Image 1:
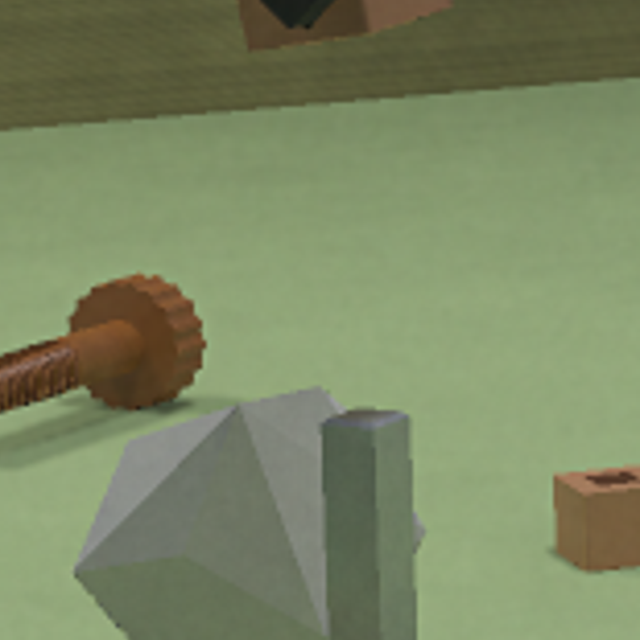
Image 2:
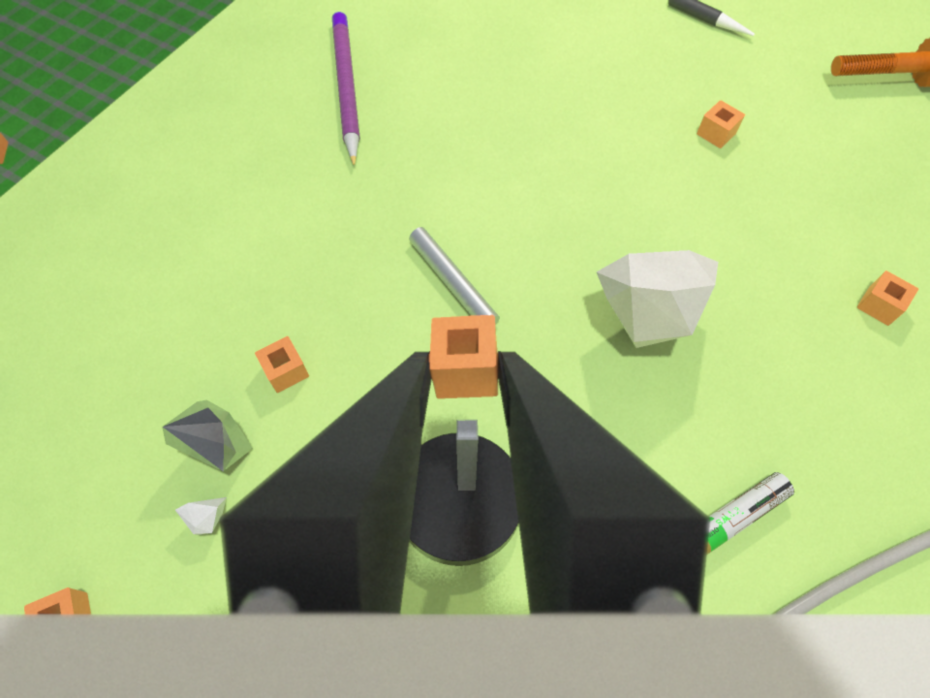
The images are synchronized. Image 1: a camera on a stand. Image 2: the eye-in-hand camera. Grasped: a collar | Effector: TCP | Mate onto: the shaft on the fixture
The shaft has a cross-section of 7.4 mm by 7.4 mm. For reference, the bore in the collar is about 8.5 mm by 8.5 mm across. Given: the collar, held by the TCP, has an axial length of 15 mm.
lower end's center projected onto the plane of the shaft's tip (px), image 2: [466, 428]
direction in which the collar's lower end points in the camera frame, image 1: [0.19, 0.97, 0.15]
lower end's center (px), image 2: [467, 372]
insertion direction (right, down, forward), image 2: [0.00, 0.46, 0.89]
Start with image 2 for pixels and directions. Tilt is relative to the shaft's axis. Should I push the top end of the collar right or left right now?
Right
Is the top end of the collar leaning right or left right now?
Left
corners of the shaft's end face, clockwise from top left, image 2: [458, 420], [476, 420], [476, 437], [458, 437]
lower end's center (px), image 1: [351, 30]
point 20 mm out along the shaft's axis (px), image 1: [359, 245]
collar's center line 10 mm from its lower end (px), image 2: [464, 351]
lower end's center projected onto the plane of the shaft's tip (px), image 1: [364, 415]
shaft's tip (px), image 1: [365, 414]
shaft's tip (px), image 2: [467, 428]
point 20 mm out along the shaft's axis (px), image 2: [467, 406]
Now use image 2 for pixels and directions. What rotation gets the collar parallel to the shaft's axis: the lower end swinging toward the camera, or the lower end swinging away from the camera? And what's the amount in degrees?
away, 9°
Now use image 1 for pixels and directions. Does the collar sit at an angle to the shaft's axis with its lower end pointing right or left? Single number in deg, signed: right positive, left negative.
10
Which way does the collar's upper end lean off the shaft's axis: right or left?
left
